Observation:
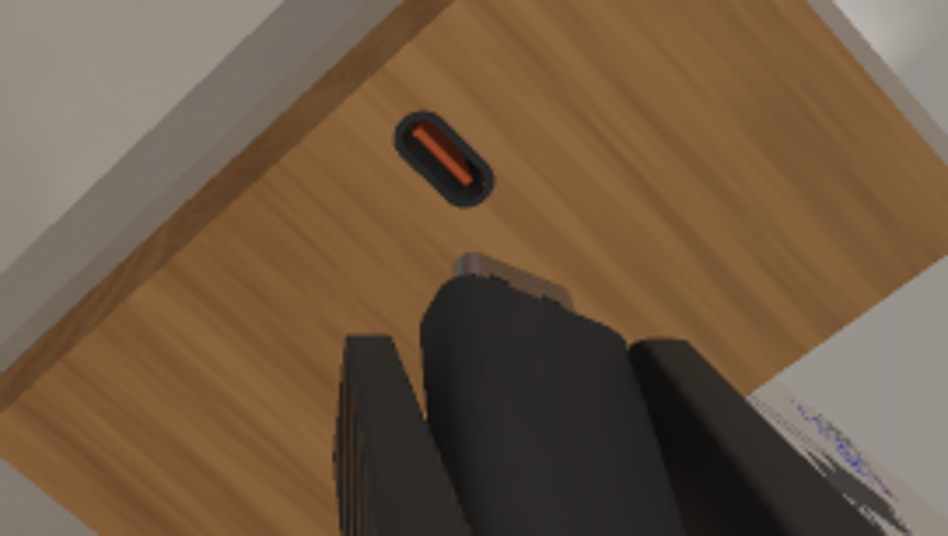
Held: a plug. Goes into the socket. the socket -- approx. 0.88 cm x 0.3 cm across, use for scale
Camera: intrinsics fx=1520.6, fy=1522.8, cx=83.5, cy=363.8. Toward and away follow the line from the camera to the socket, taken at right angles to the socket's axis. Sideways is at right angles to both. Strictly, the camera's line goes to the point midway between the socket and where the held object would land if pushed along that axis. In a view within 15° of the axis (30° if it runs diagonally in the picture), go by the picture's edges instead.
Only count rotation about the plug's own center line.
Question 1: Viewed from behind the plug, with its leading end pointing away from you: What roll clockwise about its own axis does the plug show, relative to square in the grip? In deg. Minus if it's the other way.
19.5
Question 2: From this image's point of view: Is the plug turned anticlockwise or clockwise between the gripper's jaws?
Clockwise
